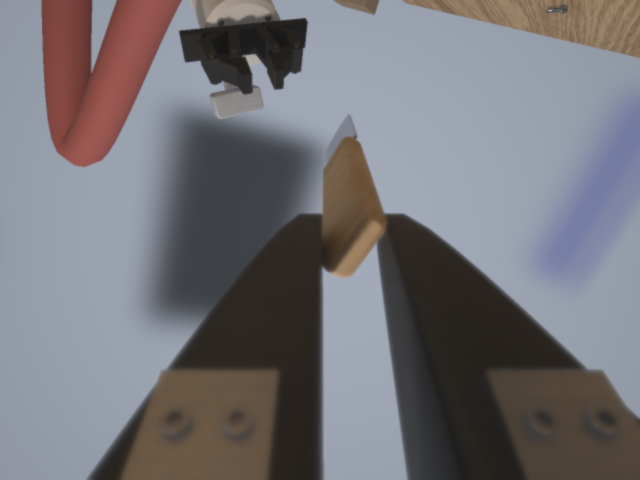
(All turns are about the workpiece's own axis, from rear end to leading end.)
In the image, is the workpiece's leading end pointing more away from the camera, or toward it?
away

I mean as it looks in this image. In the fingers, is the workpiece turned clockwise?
yes

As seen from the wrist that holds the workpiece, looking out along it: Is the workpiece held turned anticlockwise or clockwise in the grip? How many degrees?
clockwise, 31°

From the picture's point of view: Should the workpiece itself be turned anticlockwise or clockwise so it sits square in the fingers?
anticlockwise
